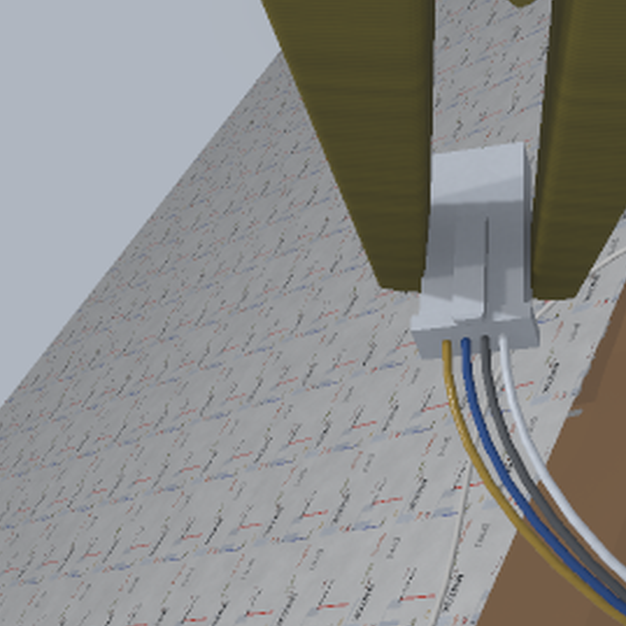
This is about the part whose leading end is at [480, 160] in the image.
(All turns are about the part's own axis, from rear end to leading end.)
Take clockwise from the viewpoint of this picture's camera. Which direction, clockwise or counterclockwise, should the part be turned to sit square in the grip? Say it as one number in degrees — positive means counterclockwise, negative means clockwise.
-15
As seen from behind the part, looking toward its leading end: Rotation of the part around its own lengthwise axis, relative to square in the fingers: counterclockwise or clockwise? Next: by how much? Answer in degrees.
15 degrees counterclockwise
